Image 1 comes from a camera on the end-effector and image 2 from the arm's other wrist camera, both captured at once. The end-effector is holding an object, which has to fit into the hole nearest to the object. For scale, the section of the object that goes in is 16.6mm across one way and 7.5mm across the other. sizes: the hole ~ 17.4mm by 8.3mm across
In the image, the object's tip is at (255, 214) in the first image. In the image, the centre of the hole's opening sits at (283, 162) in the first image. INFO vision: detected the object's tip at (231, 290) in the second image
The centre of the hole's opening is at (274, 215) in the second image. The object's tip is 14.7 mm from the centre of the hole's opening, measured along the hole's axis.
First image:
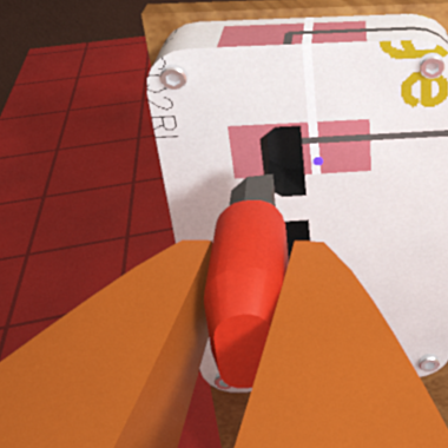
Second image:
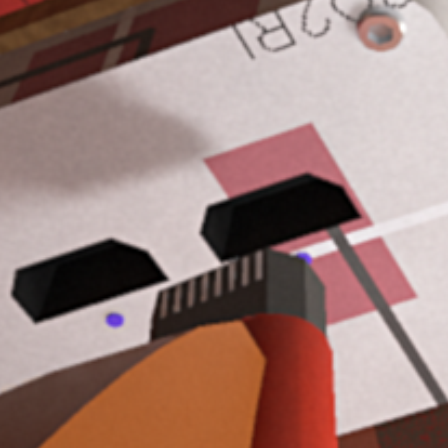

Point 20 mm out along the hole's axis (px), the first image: (274, 229)
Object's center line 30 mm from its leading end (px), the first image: (246, 333)
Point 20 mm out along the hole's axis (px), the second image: (249, 355)
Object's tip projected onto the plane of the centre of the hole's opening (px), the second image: (251, 192)
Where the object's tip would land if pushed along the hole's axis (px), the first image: (263, 166)
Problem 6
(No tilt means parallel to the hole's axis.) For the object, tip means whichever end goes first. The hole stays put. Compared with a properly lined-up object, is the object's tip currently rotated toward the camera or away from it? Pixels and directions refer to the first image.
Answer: The tip is rotated 6° away from the camera.
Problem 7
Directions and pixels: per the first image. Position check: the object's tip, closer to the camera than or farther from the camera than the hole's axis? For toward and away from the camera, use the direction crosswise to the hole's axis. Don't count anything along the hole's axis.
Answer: Farther
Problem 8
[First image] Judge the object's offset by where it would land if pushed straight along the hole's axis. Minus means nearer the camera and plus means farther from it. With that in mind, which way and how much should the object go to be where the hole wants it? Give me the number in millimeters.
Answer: -1.5 mm
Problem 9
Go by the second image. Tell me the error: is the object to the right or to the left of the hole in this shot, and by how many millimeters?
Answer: To the left, 2.9 millimeters
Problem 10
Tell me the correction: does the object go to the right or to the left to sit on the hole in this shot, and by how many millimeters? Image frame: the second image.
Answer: To the right, 2.9 millimeters
